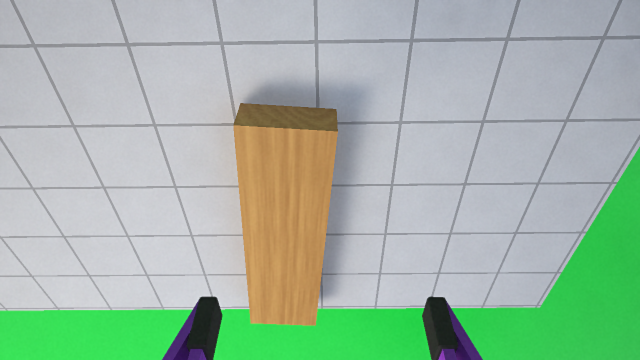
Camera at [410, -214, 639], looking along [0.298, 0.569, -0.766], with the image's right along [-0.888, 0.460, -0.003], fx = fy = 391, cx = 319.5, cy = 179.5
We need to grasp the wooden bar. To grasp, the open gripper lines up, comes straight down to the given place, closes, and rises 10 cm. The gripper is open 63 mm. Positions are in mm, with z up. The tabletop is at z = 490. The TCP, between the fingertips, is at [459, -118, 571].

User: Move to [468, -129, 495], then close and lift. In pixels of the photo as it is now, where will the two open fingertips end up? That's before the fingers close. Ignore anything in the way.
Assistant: [222, 148] and [362, 148]

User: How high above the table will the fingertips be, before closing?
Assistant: 5 mm

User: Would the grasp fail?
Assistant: No

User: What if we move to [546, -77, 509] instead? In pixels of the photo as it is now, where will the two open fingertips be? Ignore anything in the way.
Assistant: [161, 283] and [273, 283]

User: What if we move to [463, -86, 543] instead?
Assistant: [273, 286] and [425, 286]

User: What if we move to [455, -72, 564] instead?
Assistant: [305, 346] and [468, 346]

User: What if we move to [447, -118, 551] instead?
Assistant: [261, 242] and [446, 242]
